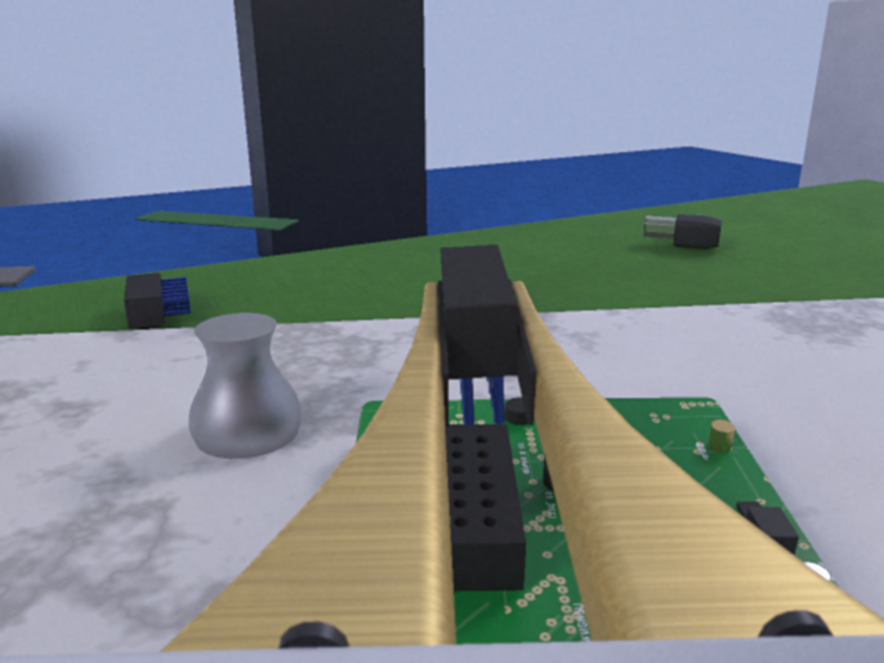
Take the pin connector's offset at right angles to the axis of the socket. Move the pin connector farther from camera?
No
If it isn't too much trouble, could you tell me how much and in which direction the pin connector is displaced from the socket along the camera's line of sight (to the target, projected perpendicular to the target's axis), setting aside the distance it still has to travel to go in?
3.5 mm away from the camera
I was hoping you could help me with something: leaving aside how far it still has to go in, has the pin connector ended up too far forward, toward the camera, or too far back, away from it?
back
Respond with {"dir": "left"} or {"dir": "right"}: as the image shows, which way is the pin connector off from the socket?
{"dir": "right"}
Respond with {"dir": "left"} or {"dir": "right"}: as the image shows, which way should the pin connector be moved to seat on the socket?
{"dir": "left"}
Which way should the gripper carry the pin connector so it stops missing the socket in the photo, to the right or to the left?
It should carry it to the left.
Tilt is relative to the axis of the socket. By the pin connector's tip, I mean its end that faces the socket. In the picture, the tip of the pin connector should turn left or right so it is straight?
left
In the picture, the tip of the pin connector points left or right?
right
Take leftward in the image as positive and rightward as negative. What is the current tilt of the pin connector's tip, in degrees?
-3.0°
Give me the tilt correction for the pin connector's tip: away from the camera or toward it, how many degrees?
Away from the camera, 2.2°
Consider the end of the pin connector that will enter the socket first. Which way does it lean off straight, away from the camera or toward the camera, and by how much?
Toward the camera, 2.2°
